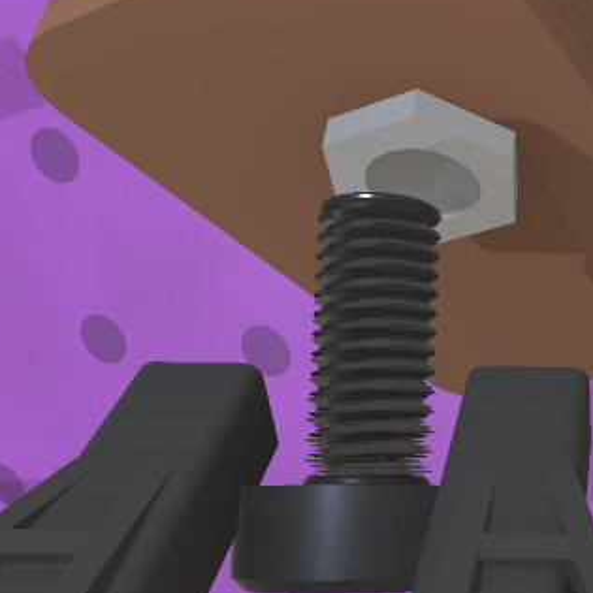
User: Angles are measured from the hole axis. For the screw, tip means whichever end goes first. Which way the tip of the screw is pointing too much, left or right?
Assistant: It points too much to the left.

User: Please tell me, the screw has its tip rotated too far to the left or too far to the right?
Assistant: Too far to the left.

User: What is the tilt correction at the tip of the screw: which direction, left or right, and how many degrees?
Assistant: Right, 6.6°

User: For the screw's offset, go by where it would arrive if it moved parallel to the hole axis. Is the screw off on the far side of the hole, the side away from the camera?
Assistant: No

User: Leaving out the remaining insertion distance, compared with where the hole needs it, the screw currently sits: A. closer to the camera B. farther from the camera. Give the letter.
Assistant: A

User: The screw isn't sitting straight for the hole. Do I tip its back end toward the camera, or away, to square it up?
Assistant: Toward

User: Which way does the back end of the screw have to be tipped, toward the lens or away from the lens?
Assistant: Toward the lens

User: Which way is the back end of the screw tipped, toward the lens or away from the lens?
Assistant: Away from the lens

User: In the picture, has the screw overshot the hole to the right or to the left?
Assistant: It has overshot to the left.
